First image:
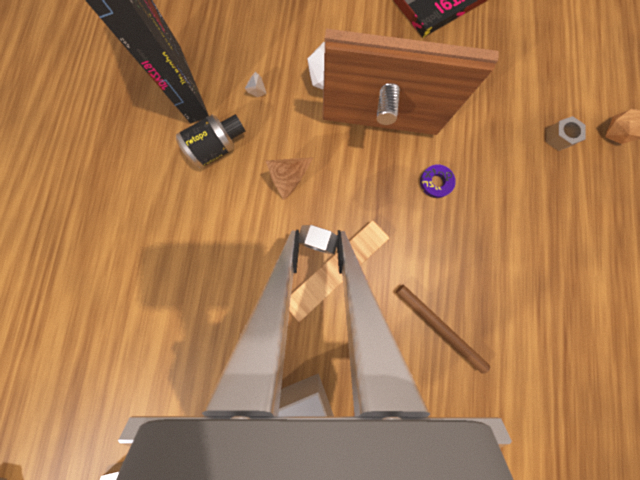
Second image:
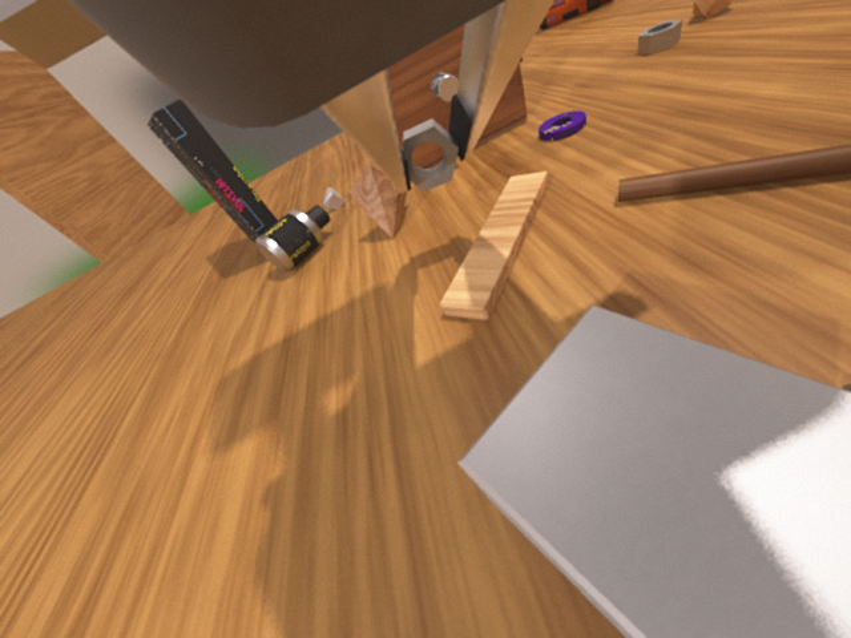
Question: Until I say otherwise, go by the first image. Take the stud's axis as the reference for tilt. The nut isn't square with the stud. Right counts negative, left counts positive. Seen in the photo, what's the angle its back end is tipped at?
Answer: 10°
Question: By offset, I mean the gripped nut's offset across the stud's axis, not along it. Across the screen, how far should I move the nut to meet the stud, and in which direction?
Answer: 28.9 mm to the right
